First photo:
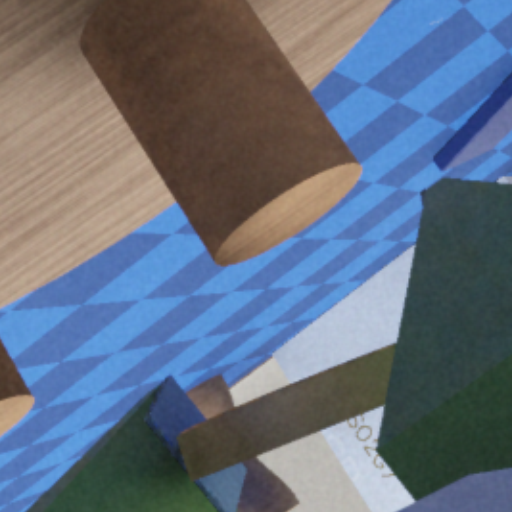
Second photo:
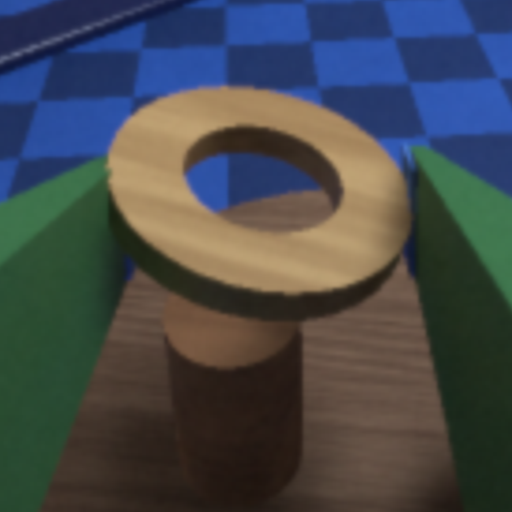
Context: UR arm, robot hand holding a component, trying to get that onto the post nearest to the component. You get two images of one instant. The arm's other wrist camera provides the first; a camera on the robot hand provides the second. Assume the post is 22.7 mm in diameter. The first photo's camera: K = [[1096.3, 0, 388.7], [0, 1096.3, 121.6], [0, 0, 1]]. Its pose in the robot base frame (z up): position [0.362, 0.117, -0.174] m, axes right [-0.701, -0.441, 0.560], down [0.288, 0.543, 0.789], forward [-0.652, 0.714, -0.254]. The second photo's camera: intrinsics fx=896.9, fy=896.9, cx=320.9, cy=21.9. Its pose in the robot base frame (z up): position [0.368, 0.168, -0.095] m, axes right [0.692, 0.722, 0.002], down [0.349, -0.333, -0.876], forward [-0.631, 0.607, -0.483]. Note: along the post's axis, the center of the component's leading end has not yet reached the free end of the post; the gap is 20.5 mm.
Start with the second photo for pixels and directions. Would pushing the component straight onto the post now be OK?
Not yet. Tilt the component's back end 13° left, pivoting on its leading end. Shift the component 4.8 mm left and 2.1 mm toward the camera. Then slide it straight on.
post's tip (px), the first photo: (289, 215)
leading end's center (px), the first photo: (353, 367)
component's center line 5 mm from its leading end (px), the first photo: (367, 404)
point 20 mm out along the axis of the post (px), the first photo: (375, 344)
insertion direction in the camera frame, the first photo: [-0.56, -0.79, 0.25]
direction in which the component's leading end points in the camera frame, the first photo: [-0.36, -0.90, 0.23]
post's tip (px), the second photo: (232, 311)
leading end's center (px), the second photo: (256, 204)
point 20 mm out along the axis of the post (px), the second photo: (226, 217)
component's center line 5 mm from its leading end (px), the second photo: (263, 179)
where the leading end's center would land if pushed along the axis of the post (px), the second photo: (260, 299)
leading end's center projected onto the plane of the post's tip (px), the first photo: (268, 237)
